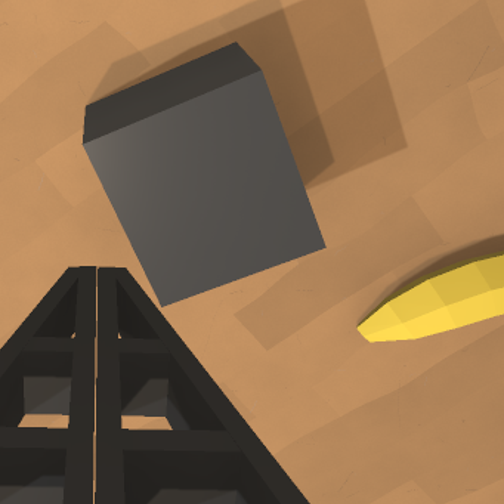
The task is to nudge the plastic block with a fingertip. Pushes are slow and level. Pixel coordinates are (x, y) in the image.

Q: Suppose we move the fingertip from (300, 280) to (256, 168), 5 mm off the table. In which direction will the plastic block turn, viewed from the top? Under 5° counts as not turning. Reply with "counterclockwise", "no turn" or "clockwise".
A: counterclockwise

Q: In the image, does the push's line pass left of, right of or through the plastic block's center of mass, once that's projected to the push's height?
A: Right of it

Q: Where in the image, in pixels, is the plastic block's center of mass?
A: (199, 172)

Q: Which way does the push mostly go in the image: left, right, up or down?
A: up
